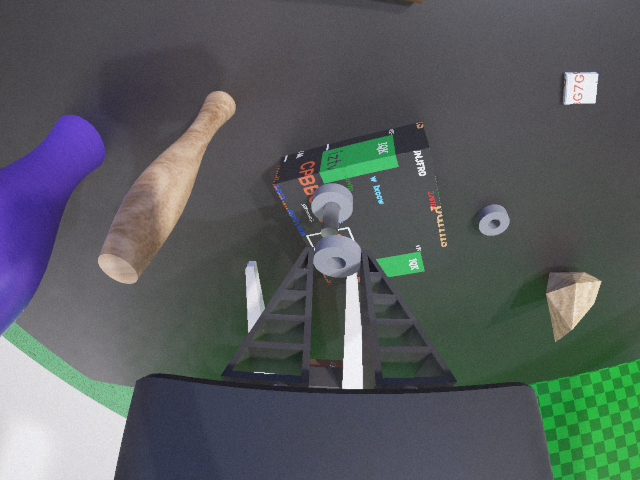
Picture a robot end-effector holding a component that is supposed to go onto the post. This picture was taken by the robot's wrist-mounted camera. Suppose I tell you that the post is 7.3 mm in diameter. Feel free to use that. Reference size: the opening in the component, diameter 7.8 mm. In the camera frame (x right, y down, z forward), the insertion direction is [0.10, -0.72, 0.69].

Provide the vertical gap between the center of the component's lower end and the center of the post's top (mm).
8.7 mm
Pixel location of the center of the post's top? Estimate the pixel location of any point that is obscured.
(329,233)
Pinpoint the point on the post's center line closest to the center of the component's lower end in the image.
(327,248)
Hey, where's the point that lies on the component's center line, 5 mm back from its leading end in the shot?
(337,259)
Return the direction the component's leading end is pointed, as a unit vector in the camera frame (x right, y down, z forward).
[0.14, -0.73, 0.67]
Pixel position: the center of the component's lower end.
(338,250)
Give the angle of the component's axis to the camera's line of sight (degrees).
49°
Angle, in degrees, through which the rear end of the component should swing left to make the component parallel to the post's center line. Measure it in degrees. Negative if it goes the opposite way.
-2
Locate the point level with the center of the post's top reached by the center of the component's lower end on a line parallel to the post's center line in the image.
(339,235)
